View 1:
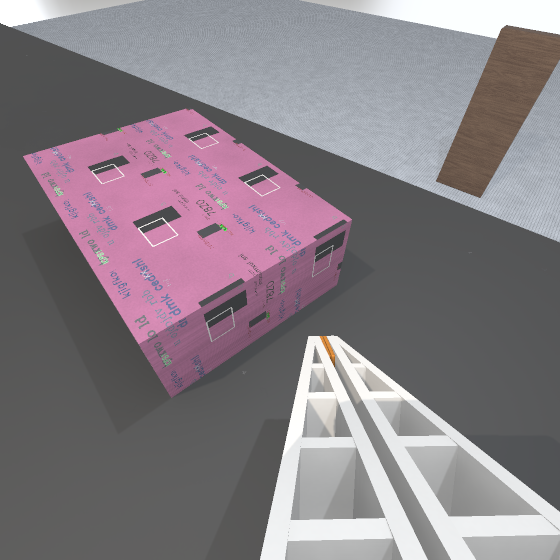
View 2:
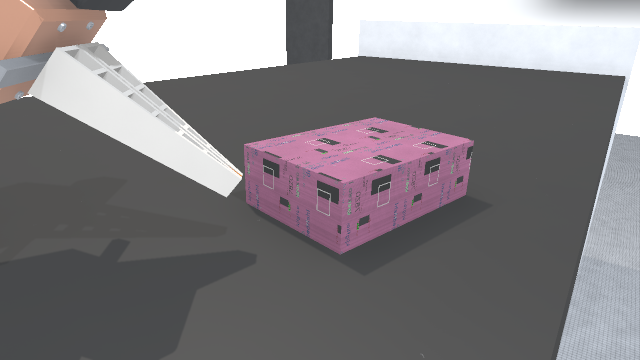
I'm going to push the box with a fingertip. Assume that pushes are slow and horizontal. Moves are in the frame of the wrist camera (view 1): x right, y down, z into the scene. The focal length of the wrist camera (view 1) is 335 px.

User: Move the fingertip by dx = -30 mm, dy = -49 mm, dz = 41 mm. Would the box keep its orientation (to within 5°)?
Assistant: No

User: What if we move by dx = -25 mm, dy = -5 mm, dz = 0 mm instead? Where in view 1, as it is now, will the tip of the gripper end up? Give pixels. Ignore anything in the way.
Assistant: [252, 340]

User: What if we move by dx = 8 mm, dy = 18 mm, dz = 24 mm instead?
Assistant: [334, 384]

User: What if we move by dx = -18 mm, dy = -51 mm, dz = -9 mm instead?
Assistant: [270, 209]

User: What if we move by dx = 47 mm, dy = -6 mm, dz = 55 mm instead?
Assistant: [398, 321]
